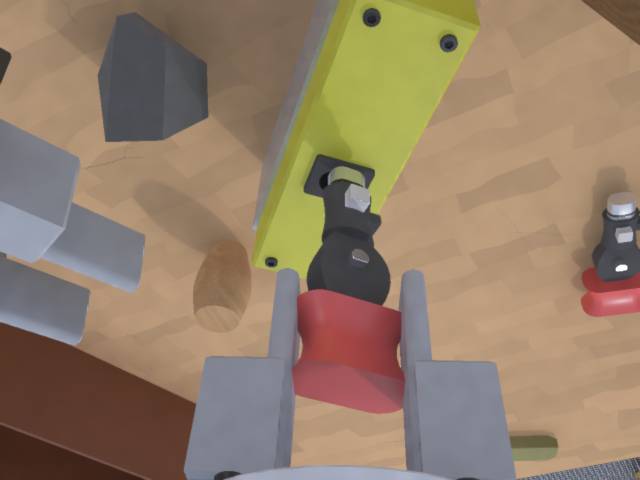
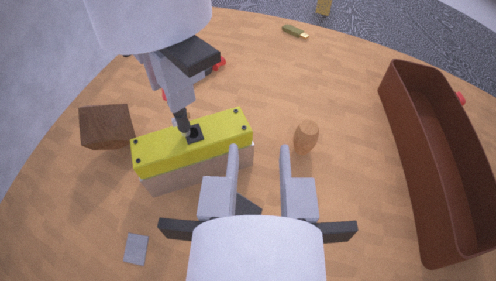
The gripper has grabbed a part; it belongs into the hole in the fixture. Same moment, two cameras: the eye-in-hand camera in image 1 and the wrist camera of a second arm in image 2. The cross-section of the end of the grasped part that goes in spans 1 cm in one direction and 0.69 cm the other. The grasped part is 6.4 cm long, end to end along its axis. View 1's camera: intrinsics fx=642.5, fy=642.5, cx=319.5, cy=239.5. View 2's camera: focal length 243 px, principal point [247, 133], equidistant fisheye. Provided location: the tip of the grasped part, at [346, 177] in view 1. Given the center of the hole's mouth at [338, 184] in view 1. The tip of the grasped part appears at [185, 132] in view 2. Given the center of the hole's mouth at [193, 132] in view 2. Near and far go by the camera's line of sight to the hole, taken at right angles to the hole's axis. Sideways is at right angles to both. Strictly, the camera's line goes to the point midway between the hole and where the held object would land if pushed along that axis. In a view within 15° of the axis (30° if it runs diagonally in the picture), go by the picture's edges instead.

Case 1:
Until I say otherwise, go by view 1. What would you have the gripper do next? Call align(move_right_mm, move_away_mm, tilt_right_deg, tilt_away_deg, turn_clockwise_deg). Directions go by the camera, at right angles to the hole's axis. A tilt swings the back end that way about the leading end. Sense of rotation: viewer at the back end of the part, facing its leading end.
align(-2.1, 5.1, -1, 0, -6)
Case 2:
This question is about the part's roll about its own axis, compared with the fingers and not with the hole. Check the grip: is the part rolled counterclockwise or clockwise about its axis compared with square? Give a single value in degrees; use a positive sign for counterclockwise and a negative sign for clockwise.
-25
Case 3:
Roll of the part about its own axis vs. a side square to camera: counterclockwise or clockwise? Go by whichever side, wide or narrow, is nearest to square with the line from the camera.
clockwise
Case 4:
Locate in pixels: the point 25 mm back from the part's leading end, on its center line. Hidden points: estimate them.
[347, 245]
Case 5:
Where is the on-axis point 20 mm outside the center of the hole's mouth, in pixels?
[337, 235]
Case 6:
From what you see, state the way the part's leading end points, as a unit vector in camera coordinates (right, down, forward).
[0.02, -0.73, 0.69]
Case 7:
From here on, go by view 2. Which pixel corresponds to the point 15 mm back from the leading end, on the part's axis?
[181, 119]
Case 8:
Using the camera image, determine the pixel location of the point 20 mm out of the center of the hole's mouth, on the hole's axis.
[188, 116]
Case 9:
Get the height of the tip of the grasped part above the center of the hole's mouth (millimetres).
3.1
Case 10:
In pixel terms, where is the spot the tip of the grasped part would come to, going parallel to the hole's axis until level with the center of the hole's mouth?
[186, 134]
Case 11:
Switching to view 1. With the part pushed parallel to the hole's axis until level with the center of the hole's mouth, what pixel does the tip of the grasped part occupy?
[346, 170]
